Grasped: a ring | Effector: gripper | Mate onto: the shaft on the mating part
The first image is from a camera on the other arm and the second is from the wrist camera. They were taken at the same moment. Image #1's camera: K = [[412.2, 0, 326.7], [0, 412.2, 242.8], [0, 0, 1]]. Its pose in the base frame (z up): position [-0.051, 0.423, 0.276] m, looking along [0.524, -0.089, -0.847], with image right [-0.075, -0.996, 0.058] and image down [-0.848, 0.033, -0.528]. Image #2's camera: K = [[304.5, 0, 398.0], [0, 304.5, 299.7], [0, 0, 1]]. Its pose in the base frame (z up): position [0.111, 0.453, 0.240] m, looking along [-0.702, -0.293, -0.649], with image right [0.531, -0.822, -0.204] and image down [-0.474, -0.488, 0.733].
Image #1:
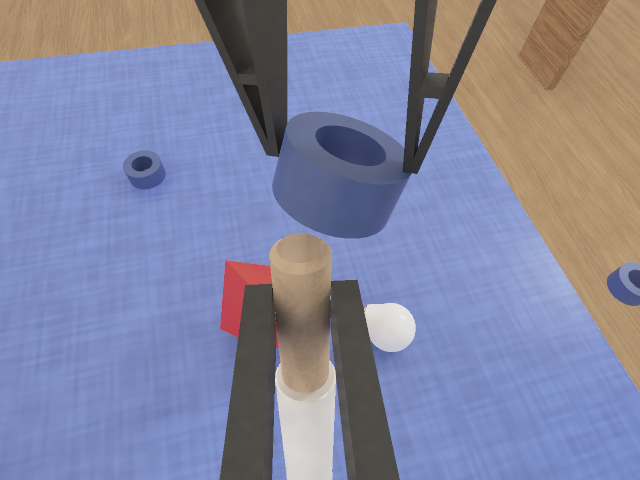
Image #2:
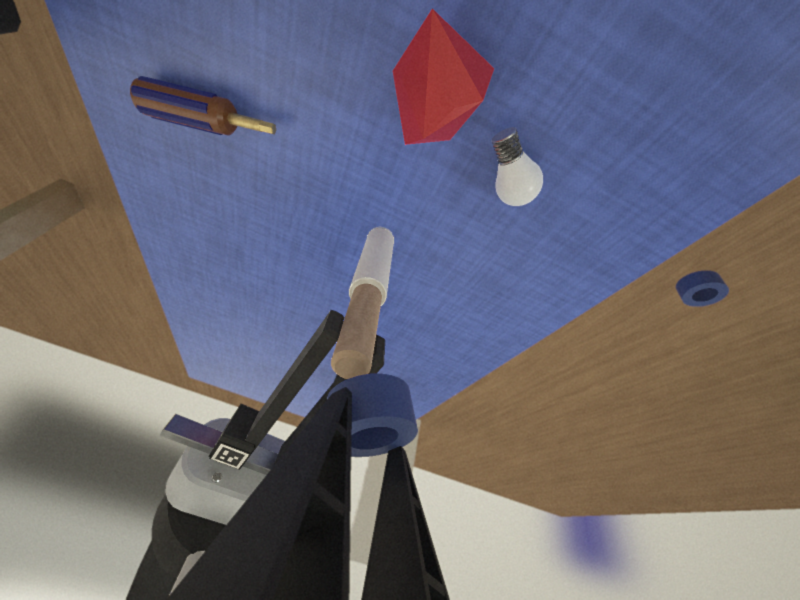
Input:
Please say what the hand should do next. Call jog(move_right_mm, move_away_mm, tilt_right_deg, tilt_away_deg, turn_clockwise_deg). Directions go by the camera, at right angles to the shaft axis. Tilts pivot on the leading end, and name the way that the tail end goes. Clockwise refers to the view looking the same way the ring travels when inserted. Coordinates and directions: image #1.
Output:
jog(-7.9, -4.2, -16, 2, 0)
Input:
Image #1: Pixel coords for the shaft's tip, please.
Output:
(300, 247)
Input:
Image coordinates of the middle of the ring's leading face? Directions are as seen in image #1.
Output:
(331, 198)
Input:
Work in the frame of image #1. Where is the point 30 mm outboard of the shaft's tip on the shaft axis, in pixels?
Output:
(295, 137)
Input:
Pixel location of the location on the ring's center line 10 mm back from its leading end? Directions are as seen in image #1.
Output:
(344, 164)
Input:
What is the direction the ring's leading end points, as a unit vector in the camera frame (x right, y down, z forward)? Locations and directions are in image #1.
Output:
[-0.29, 0.73, 0.63]
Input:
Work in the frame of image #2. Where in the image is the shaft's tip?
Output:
(350, 368)
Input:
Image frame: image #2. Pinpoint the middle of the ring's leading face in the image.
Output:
(369, 396)
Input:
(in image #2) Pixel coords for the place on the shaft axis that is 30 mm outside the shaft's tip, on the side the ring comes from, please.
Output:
(333, 438)
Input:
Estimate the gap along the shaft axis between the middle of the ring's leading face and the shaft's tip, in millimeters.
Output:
12
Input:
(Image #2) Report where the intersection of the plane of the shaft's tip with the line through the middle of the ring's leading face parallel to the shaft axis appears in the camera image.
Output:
(372, 372)
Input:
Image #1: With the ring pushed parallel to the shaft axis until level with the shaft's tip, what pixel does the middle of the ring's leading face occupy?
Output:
(330, 236)
